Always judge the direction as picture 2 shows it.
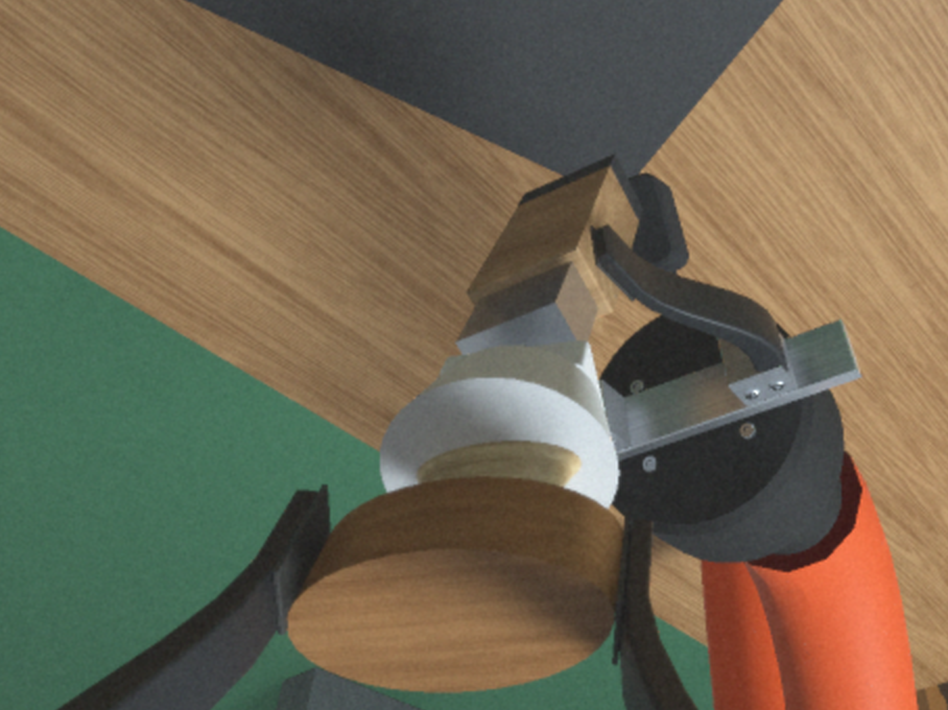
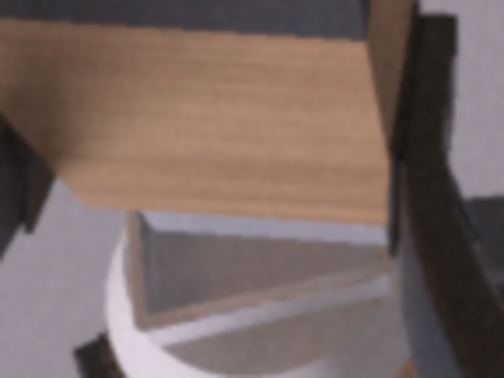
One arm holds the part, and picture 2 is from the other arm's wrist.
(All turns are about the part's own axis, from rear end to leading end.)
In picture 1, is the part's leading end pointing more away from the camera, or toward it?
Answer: away

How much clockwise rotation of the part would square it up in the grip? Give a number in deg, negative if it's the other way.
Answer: -14
